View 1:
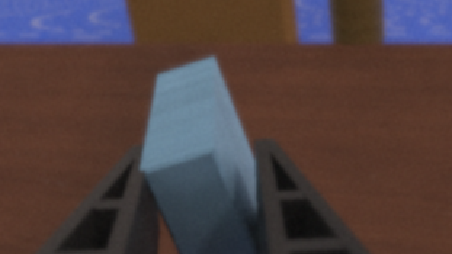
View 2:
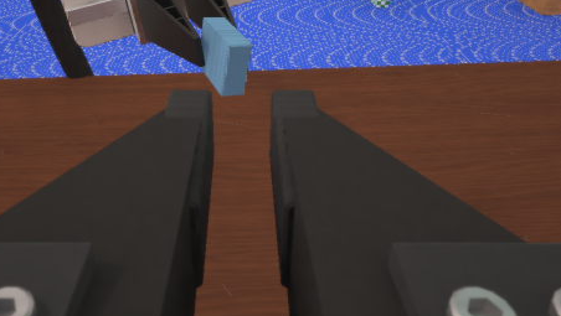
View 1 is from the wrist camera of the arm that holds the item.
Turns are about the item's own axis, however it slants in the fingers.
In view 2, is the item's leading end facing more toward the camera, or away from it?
Toward

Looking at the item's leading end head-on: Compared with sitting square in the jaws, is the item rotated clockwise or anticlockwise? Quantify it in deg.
Clockwise, 17 degrees

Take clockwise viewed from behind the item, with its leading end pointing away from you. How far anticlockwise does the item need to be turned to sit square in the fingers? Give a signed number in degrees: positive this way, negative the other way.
-17

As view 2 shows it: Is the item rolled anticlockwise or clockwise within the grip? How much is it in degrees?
Clockwise, 17 degrees
